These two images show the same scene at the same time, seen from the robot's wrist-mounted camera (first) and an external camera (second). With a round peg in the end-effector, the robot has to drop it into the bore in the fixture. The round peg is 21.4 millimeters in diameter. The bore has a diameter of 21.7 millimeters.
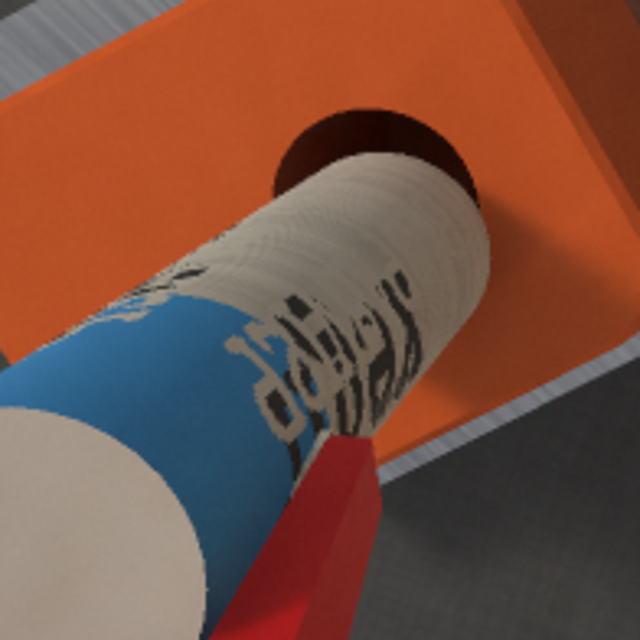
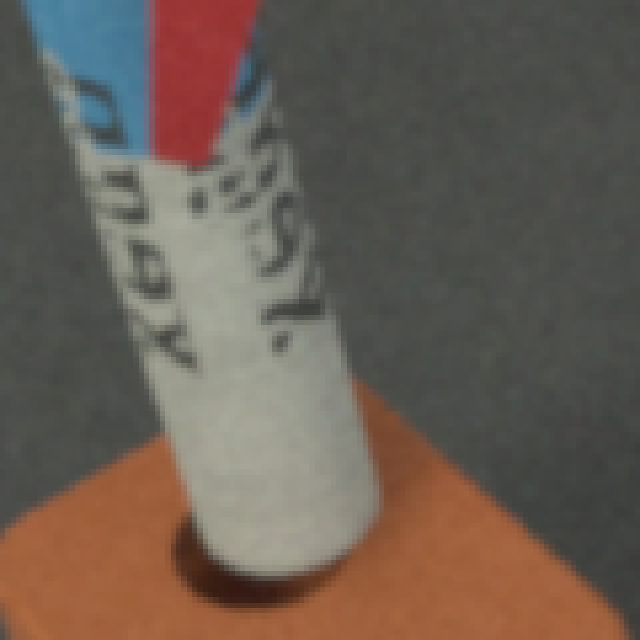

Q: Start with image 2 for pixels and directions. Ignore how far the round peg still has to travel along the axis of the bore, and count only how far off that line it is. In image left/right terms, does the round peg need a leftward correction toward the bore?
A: Yes
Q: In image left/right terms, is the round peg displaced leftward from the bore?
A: No
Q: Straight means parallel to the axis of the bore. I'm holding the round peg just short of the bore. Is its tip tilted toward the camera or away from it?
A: Toward the camera.
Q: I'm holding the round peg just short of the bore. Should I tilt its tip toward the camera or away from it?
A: Away from the camera.
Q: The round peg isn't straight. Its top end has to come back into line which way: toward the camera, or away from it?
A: toward
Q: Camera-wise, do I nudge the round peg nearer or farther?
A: nearer
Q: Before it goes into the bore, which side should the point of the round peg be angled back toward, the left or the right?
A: It should be angled back toward the left.
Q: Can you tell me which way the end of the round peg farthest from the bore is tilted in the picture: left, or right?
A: Left
